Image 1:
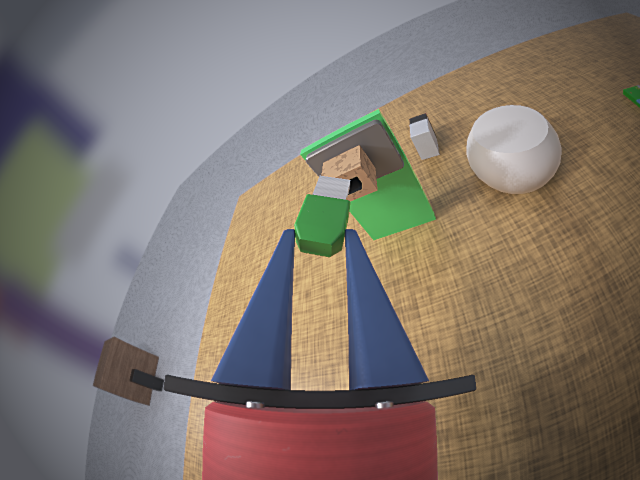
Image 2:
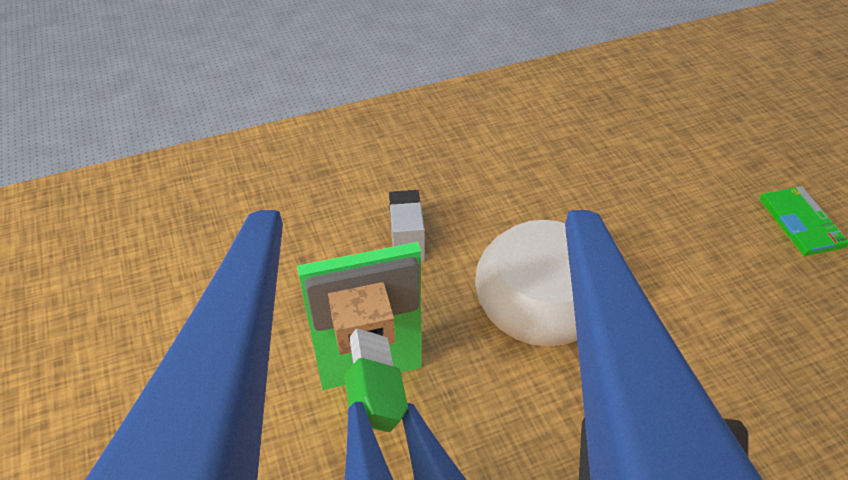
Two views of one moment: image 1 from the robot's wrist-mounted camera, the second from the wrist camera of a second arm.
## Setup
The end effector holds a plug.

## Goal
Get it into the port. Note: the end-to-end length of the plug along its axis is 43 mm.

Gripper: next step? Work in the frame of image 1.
Swing the plug's tail end 7° right and 4° to the far side, pivoting on its tip. Roll it 36° counterclockwise, as seen from its tail end. Shift the plug 8 mm right and 9 mm to the far side. Then guide it straight in.
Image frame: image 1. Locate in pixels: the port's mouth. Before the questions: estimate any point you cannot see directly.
[349, 187]
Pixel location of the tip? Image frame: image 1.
[334, 184]
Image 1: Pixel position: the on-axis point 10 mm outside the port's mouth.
[348, 199]
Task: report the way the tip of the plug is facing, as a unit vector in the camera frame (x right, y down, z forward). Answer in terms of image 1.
[0.22, -0.73, 0.65]
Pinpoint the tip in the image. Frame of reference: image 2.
[366, 339]
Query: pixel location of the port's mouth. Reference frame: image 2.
[366, 336]
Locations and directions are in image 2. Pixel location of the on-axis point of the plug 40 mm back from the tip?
[380, 416]
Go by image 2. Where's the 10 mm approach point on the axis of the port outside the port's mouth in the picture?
[371, 355]
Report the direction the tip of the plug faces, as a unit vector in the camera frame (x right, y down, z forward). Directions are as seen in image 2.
[-0.19, -0.64, 0.74]
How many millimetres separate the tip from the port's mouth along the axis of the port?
10 mm
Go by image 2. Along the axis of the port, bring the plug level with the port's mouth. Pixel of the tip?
[362, 321]
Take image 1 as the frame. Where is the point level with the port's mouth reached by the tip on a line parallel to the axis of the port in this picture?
[335, 173]
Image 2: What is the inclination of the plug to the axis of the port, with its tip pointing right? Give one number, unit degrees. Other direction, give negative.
3
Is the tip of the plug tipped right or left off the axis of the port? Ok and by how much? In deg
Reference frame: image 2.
right, 3°
